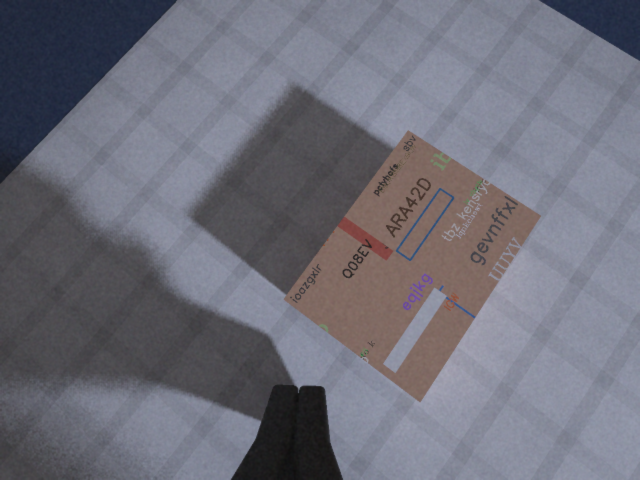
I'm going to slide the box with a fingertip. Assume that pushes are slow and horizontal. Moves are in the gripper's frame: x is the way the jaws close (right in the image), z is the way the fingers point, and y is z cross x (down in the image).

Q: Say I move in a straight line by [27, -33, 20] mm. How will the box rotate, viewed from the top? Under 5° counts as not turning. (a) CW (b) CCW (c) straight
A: c
